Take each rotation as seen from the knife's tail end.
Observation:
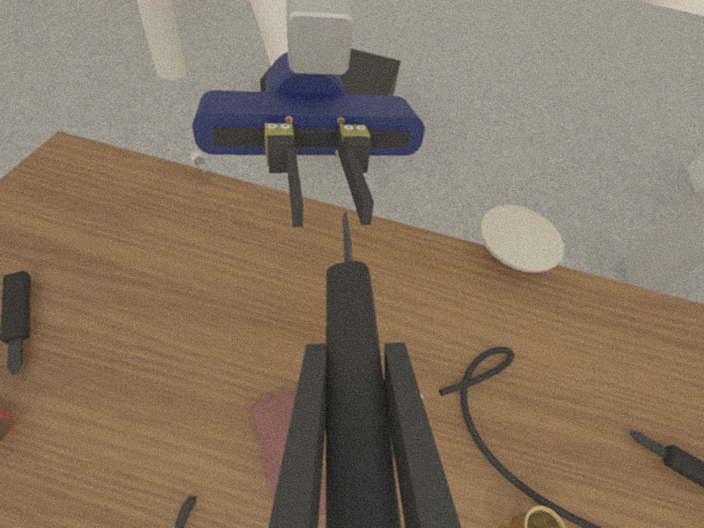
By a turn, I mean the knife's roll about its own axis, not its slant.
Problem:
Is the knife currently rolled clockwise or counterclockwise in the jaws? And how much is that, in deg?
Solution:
Counterclockwise, 8 deg

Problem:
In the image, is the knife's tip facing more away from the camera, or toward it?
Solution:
Away
